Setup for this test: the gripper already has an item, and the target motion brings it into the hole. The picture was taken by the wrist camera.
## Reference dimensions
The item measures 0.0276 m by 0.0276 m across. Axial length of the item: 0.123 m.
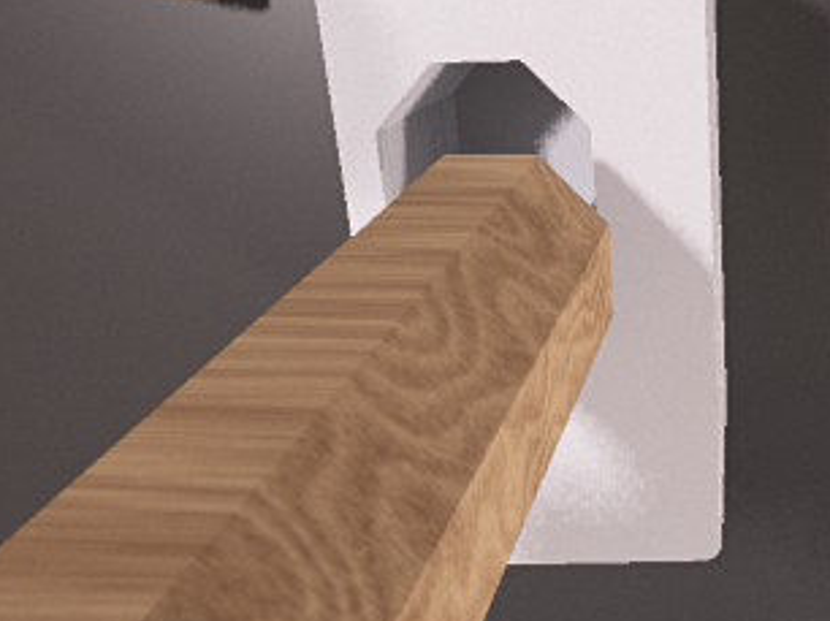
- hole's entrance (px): (487, 176)
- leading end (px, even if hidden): (504, 266)
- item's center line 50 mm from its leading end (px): (394, 419)
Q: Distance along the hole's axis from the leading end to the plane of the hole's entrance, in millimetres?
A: Can't tell exactly from nearly end-on: roughly 14 to 34 mm. A look from the side would settle it.
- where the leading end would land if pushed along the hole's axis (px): (524, 238)
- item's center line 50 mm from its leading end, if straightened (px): (419, 383)
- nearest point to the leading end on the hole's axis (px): (463, 199)
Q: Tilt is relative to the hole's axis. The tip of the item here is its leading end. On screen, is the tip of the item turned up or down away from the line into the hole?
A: up
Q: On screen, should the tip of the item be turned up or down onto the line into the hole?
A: down
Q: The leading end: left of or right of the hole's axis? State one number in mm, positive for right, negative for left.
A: 4.5
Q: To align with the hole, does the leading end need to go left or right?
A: left
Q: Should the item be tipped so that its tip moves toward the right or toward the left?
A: Its tip should move toward the left.
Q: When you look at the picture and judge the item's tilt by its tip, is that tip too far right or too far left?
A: The tip is too far right.
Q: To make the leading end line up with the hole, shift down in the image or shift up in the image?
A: up
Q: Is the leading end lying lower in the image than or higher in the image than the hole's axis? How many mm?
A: lower, 8.2 mm
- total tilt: 5°
